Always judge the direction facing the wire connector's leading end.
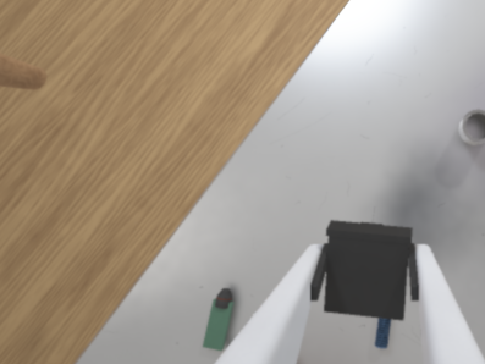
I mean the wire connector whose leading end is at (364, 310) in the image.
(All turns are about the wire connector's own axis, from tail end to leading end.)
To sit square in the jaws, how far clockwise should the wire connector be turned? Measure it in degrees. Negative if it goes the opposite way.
+4.5

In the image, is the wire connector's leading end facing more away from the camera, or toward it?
Away

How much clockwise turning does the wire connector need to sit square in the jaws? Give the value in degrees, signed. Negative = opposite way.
+4.5
